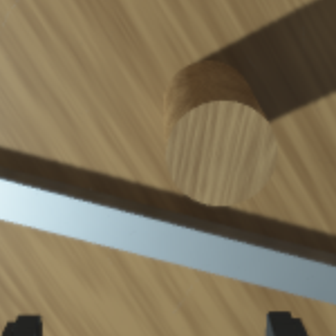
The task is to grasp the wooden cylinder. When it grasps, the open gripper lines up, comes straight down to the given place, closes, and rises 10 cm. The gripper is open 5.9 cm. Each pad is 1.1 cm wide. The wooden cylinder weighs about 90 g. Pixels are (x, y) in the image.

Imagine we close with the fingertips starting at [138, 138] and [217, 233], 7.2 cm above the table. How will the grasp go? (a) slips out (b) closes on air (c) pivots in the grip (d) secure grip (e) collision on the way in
a
